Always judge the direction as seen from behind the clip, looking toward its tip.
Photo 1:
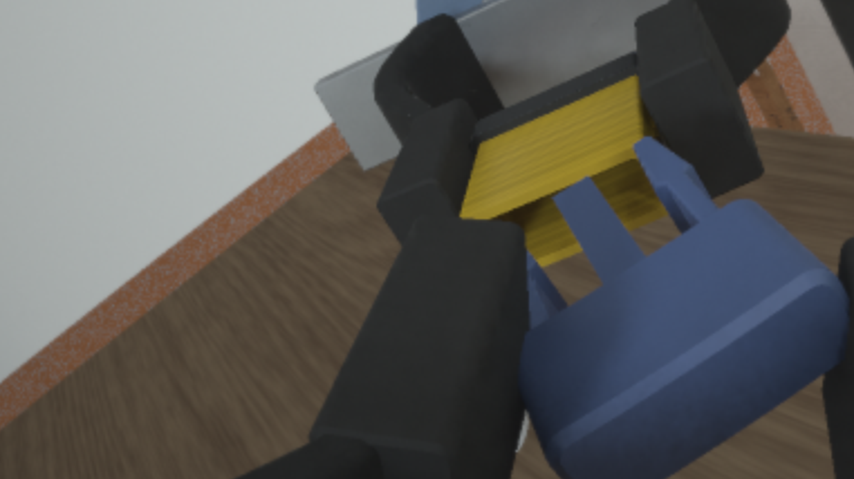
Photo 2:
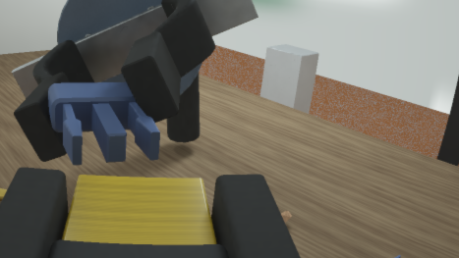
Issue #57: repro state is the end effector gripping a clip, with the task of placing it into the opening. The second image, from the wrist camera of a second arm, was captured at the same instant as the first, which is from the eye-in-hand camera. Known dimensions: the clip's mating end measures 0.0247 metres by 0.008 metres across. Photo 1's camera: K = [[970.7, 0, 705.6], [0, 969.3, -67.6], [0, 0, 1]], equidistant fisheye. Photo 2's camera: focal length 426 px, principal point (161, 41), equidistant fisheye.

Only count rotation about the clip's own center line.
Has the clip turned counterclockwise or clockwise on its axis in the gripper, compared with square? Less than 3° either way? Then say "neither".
counterclockwise
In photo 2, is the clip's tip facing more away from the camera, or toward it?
toward
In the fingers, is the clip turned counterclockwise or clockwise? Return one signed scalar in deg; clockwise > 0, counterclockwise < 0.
-30
